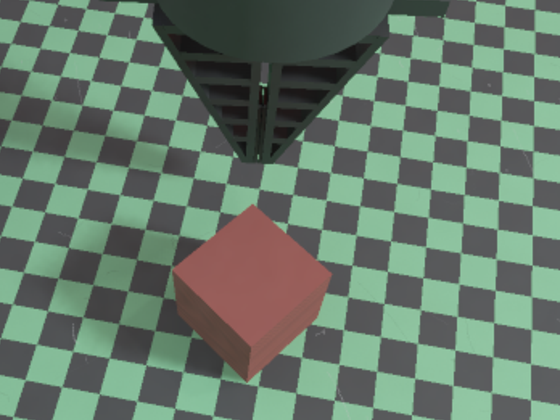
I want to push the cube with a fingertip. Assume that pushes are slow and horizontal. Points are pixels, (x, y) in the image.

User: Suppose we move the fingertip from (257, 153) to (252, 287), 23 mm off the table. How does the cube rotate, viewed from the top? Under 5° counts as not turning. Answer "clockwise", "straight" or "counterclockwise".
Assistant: straight
